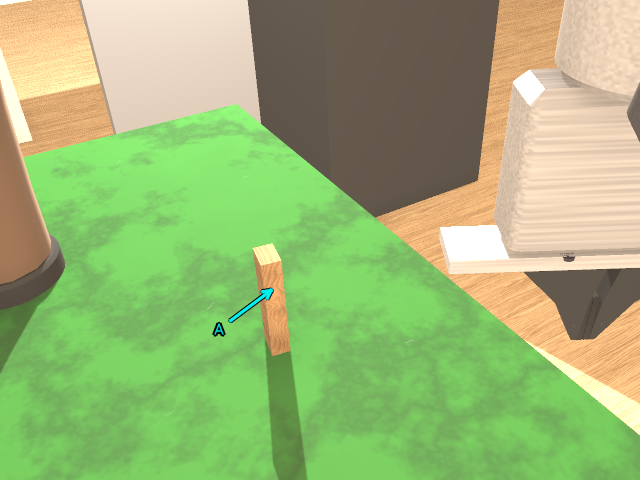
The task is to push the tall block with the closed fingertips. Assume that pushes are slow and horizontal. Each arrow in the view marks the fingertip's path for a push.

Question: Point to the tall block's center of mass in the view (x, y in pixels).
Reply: [272, 301]

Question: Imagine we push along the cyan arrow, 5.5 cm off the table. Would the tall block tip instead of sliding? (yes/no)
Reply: yes
